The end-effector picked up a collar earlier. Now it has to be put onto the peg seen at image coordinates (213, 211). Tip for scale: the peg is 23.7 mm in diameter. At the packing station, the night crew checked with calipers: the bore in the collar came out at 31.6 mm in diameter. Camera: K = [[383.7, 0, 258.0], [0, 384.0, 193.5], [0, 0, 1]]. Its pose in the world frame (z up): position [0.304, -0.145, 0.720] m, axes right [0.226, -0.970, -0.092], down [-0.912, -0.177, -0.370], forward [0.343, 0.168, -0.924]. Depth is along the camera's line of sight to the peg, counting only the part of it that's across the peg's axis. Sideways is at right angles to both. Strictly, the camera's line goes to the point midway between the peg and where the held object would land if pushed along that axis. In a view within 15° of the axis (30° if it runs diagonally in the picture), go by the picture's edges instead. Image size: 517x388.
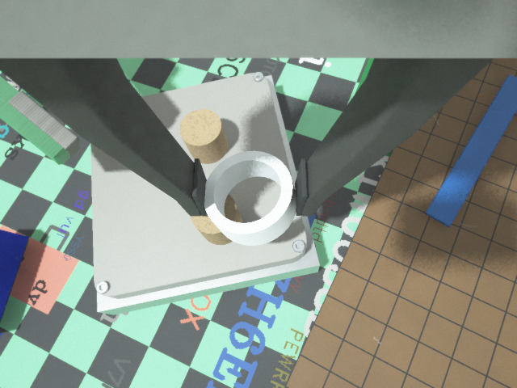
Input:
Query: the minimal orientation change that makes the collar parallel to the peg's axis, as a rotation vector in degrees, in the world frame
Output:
[8, -2, 0]
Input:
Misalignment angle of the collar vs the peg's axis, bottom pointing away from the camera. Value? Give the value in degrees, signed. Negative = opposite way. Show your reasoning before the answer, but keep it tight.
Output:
Bottom at (254, 205)
10 mm back along its center line: (250, 196)
If it were straight, that would be at (252, 197)
The difference has a component of 2.2 px away from the camera
At about 1.98 px/mm, that's 2.2 / 1.98 = 1.1 mm
Its back end leans asin(1.1 / 10) = 6° that way, so its bottom points toward the camera
So: -6
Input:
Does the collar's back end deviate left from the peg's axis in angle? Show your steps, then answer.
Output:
Bottom at (254, 205)
10 mm back along its center line: (250, 196)
If it were straight, that would be at (252, 197)
The difference has a component of 1.8 px left
At about 2.14 px/mm, that's 1.8 / 2.14 = 0.8 mm
Its back end leans asin(0.8 / 10) = 5° that way, so its bottom points right
So: yes
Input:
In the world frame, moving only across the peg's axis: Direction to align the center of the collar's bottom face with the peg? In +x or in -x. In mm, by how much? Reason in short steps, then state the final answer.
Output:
Move right ≈ -20.1 mm, along [0.60, -0.80, 0.00]
Move away from the camera ≈ 8.1 mm, along [0.80, 0.60, 0.00]
x: -20.1 × 0.6 + 8.1 × 0.8 = -5.6 mm
So: -x, 5.6 mm
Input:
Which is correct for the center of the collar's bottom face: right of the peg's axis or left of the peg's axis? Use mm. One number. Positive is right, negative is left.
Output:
20.1
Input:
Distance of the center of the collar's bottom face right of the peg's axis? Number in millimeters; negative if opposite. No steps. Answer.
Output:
20.1
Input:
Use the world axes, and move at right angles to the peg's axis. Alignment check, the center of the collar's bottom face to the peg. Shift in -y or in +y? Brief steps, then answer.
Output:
Move right ≈ -20.1 mm, along [0.60, -0.80, 0.00]
Move away from the camera ≈ 8.1 mm, along [0.80, 0.60, 0.00]
y: -20.1 × -0.8 + 8.1 × 0.6 = 20.9 mm
So: +y
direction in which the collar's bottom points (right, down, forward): [0.21, 0.43, 0.88]
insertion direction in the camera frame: [0.09, 0.37, 0.92]
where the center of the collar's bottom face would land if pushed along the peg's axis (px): (255, 208)
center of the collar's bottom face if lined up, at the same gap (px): (211, 207)
